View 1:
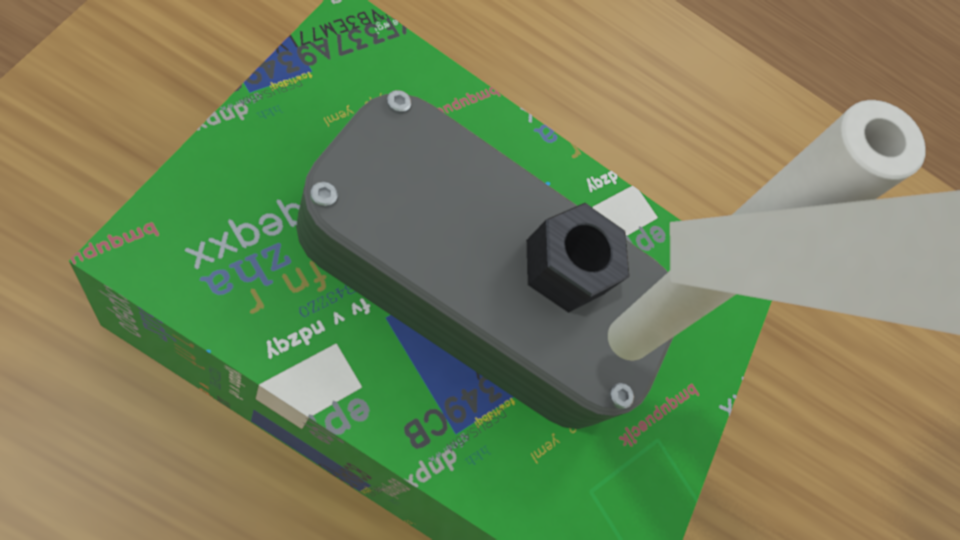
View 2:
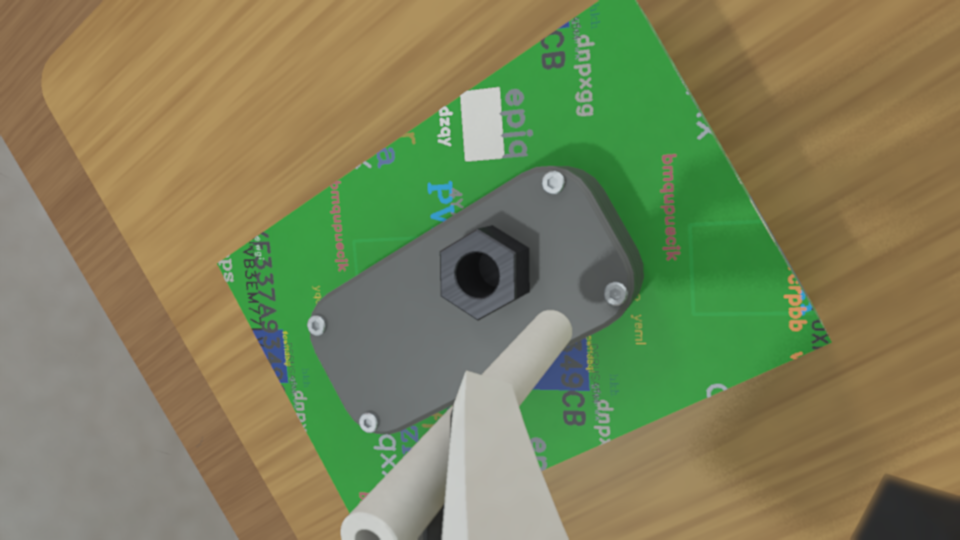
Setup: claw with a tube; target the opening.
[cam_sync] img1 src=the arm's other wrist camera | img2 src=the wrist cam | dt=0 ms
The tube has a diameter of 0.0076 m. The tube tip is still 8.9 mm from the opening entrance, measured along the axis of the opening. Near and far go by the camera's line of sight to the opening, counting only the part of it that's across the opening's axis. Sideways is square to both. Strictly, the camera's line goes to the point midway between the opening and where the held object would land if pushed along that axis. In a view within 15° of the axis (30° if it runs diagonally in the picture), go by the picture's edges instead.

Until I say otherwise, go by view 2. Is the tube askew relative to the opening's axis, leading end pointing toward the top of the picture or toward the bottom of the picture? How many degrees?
6° up
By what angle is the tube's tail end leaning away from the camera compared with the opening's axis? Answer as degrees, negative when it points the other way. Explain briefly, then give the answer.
Leading end at (552, 329)
50 mm back along its center line: (433, 468)
If it were straight, that would be at (455, 411)
The difference has a component of 50.4 px further from the camera
At about 6.96 px/mm, that's 50.4 / 6.96 = 7.2 mm
Its tail end leans asin(7.2 / 50) = 8° that way, so its leading end points nearer to the camera
Final answer: +8
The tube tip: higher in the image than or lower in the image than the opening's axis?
lower
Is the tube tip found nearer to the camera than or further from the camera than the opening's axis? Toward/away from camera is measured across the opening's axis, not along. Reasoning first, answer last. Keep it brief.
View 2: leading end at (552, 329), opening at (476, 275)
View 1: leading end at (629, 338), opening at (588, 247)
Let g be the gap along the axis, d the offset away from view 2's camera, and s the offset downward in view 2
s ≈ 16.6 mm
In view 2 it looks -9.4 mm out along the axis: 0.36 g + 0.92 d - 0.14 s = -9.4
In view 1 it looks -4.7 mm out along the axis: 0.58 g - 0.26 d - 0.77 s = -4.7
Solving: g = 8.9 mm, d = -11.2 mm
Final answer: nearer
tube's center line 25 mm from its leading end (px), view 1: (690, 290)
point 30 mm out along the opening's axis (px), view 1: (676, 172)
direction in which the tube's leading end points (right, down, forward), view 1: [-0.14, 0.34, 0.93]
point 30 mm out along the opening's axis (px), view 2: (416, 299)
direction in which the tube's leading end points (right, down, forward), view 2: [0.39, -0.29, 0.87]
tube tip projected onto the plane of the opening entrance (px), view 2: (563, 320)
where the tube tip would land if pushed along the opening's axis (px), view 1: (605, 351)
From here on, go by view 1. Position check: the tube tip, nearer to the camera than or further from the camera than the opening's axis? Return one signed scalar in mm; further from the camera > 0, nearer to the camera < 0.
-10.3
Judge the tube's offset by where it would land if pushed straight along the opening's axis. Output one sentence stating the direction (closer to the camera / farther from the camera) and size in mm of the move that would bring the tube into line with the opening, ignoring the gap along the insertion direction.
Move it 10.3 mm farther from the camera.
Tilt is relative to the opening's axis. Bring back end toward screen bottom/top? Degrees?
Toward screen bottom, 5°
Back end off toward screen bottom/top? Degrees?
Toward screen top, 5°
